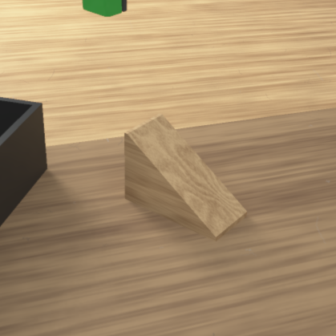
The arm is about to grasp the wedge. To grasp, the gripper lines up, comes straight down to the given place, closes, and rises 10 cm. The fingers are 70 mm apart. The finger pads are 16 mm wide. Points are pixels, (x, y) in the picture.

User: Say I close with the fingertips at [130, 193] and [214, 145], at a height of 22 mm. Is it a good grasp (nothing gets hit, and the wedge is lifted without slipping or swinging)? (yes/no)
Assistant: yes
